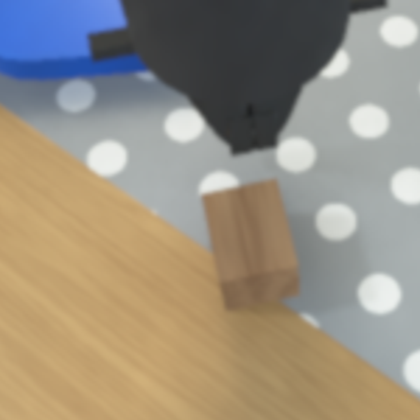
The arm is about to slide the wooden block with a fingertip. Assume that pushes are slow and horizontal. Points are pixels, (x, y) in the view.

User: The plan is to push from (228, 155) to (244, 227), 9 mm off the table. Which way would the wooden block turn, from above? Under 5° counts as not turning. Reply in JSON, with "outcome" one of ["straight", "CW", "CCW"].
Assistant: {"outcome": "straight"}
